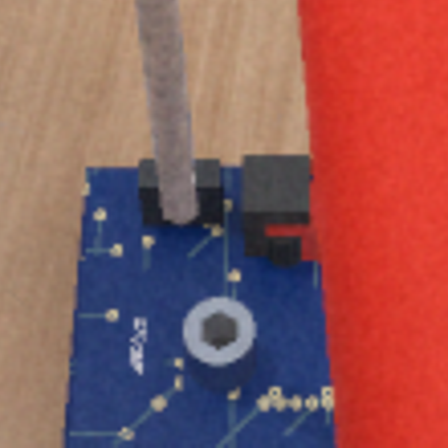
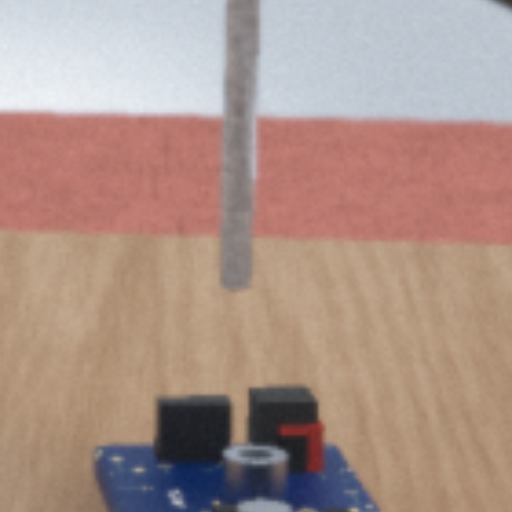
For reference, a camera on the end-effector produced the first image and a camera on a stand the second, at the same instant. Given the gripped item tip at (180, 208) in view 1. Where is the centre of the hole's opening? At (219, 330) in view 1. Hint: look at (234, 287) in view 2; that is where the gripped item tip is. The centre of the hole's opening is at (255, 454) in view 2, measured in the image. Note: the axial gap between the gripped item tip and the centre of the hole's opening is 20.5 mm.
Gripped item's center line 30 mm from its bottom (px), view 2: (241, 42)
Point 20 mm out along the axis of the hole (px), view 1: (208, 224)
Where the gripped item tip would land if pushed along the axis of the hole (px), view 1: (193, 317)
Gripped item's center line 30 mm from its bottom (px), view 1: (159, 24)
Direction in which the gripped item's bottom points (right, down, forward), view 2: [-0.01, 0.99, 0.15]
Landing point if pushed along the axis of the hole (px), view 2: (230, 451)
